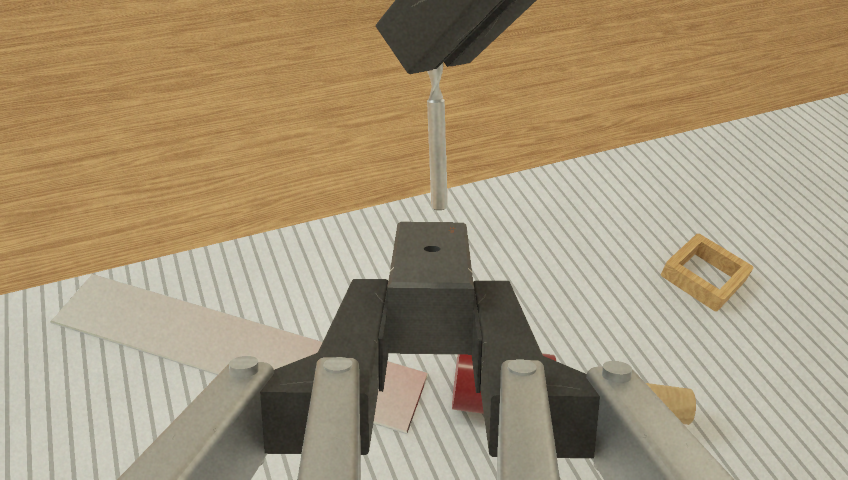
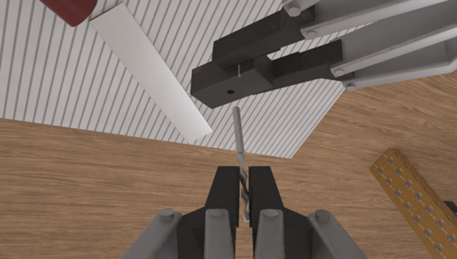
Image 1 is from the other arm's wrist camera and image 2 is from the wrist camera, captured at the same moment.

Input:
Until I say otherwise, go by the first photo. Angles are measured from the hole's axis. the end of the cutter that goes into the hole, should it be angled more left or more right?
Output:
left
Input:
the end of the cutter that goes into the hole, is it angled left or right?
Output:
right
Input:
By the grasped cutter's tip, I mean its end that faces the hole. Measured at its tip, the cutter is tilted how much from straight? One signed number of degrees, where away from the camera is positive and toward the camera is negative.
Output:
+5°
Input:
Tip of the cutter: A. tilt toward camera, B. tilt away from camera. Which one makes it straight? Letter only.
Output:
A
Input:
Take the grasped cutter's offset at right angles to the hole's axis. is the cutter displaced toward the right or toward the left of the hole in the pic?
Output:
toward the right
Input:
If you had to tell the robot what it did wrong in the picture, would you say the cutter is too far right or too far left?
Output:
I'd say it's too far right.
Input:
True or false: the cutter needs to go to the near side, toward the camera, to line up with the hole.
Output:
False
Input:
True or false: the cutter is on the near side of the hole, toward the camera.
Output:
True
